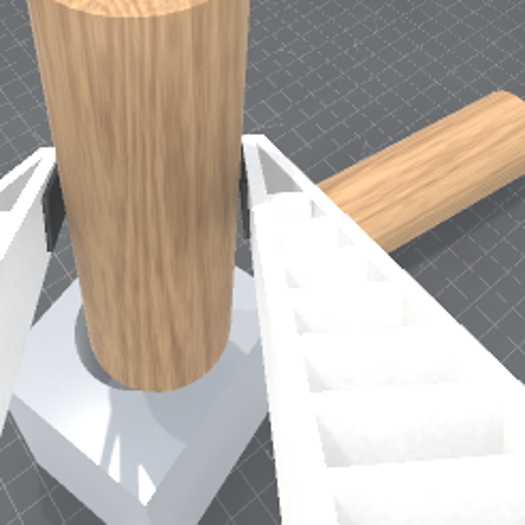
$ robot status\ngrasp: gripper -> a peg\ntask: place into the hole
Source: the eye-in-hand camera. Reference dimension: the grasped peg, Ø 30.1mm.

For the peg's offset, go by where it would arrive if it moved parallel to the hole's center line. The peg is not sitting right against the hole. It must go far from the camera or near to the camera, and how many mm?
Far from the camera, by 11 mm.
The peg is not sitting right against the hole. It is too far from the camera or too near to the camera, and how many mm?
Too near to the camera, by 11 mm.
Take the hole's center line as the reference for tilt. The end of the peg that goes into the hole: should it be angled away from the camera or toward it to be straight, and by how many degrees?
Away from the camera, 2°
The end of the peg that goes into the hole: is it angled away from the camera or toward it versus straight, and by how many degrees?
Toward the camera, 2°
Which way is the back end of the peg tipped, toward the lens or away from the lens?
Away from the lens
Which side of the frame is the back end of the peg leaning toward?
Right
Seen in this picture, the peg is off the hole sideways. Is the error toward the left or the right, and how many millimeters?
Toward the right, 5 mm
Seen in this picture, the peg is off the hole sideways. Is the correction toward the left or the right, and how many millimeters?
Toward the left, 5 mm
